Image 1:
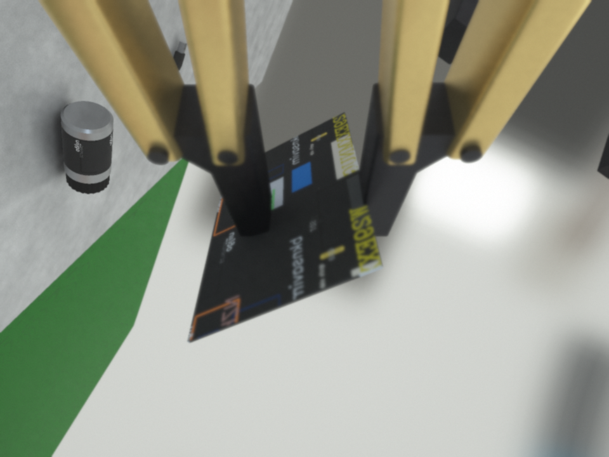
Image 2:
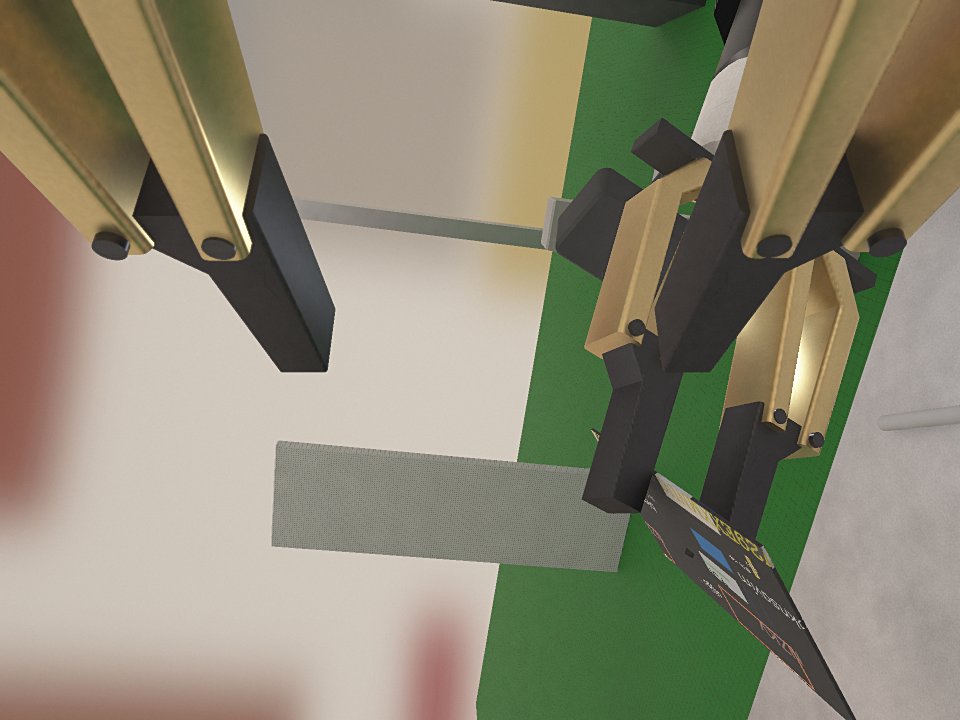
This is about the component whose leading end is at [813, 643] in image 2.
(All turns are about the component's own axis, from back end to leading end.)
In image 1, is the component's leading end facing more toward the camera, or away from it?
Away

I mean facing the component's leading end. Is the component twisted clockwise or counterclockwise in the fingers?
Clockwise

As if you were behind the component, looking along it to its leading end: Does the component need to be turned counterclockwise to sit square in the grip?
No
